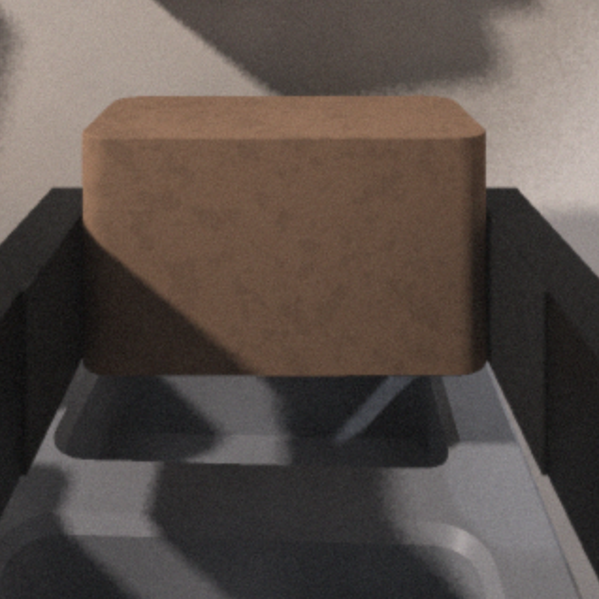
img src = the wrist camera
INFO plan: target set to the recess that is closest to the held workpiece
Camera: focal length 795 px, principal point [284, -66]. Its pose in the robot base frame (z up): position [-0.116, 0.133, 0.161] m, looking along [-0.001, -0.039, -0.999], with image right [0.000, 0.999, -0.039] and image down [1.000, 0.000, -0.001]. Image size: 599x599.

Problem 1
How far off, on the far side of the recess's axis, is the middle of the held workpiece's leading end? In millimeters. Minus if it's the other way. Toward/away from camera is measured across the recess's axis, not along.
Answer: -7.8
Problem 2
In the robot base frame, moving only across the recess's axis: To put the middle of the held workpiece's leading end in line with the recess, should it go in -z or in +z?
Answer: -z
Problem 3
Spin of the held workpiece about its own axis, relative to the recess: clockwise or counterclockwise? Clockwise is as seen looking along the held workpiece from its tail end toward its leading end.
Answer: Counterclockwise
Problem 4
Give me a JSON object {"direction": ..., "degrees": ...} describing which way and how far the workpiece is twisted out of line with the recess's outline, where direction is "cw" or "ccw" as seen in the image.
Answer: {"direction": "ccw", "degrees": 2}
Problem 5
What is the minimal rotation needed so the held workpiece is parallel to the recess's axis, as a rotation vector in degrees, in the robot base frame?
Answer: [0, 0, 0]
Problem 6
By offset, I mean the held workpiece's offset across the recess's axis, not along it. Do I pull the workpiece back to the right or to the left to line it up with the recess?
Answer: left
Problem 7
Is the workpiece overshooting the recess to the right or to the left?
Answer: right
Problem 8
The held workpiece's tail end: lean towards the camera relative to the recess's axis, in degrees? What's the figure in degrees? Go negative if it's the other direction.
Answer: 0
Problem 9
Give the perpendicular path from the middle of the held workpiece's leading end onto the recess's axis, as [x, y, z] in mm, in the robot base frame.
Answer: [0.0, -4.3, -7.5]
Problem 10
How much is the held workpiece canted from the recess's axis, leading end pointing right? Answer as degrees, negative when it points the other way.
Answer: 0
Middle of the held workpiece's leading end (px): [284, 325]
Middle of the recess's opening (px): [260, 397]
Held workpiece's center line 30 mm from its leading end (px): [284, 132]
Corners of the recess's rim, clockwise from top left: [108, 347], [425, 353], [454, 461], [55, 451]
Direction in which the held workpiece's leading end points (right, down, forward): [0.00, 1.00, 0.00]
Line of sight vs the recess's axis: 60 deg
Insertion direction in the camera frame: [0.00, 1.00, 0.00]
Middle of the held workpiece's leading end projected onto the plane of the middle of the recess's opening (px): [284, 426]
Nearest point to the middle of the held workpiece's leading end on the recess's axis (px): [260, 302]
